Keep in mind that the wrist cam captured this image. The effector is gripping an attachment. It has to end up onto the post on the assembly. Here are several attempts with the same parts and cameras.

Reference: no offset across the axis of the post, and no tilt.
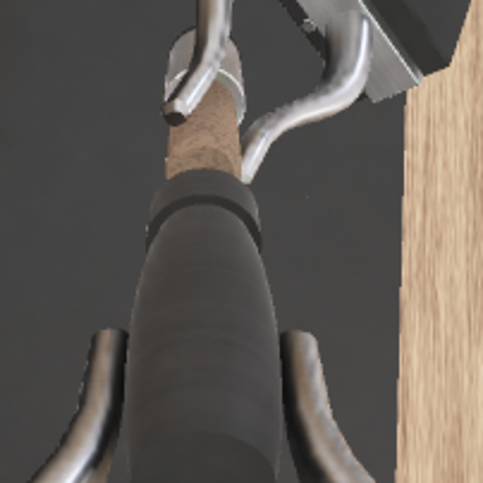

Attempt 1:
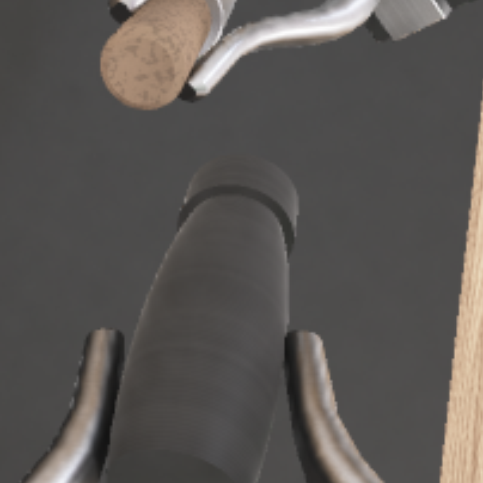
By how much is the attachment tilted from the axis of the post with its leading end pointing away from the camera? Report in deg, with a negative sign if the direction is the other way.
-6.4
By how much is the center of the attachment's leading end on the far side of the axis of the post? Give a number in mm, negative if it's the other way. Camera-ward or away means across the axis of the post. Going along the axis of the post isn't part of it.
16
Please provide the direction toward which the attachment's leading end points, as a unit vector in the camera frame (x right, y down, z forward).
[0.20, -0.55, 0.81]

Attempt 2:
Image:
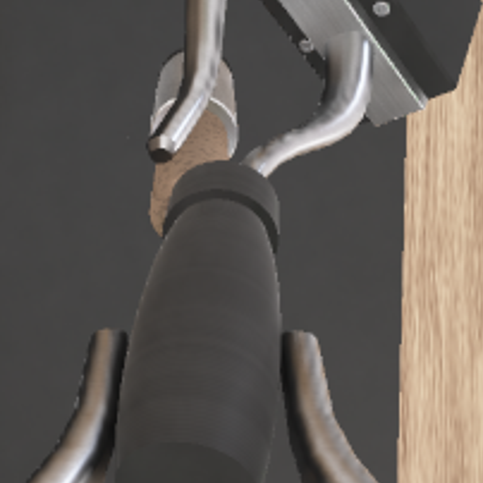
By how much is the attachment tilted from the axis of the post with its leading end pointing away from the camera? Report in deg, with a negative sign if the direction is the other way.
-3.0
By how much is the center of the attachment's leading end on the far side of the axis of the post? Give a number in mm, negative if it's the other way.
-5
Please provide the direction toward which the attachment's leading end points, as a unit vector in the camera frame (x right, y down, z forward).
[0.13, -0.51, 0.85]

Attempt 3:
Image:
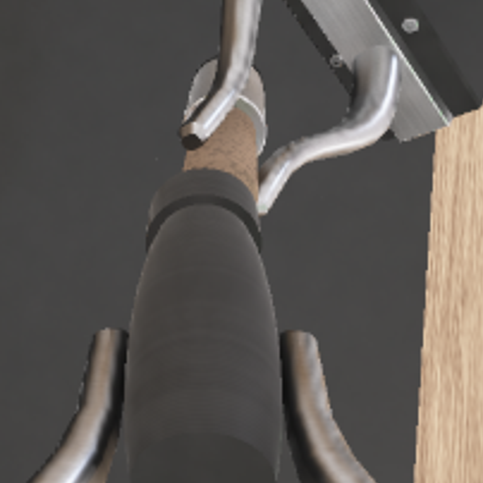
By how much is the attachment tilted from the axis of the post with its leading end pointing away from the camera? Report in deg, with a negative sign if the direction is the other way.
-3.2
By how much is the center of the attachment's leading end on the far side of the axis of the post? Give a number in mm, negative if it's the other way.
-1
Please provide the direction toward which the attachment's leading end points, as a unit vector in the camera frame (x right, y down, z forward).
[0.04, -0.47, 0.88]

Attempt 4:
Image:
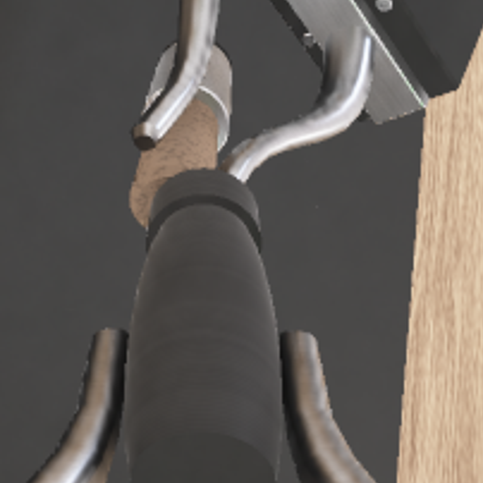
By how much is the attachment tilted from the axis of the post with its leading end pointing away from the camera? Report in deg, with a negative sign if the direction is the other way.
0.8
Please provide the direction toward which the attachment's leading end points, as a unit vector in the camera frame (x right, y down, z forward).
[0.04, -0.47, 0.88]

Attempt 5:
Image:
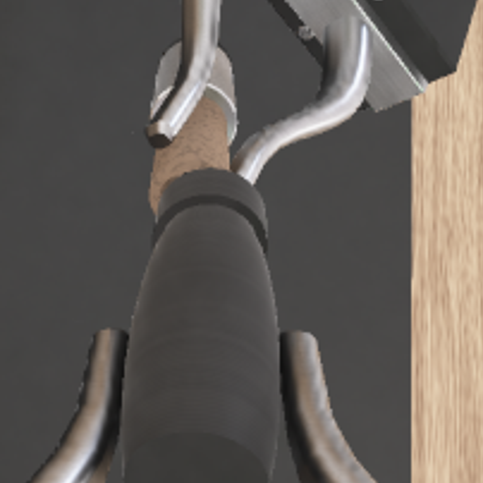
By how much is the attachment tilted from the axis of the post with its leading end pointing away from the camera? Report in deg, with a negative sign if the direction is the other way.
-0.1
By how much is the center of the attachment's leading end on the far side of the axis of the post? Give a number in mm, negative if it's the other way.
0
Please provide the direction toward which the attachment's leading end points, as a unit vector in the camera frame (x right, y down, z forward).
[0.07, -0.47, 0.88]

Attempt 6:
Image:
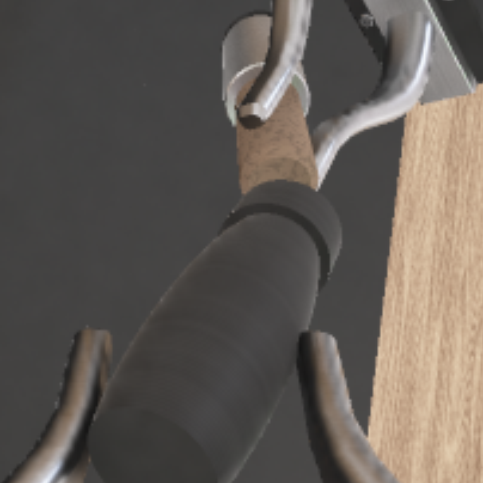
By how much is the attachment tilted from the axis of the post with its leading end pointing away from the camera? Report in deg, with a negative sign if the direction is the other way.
10.4
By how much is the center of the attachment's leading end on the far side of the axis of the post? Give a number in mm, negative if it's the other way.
0
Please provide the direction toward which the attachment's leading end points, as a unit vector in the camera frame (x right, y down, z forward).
[0.39, -0.40, 0.83]
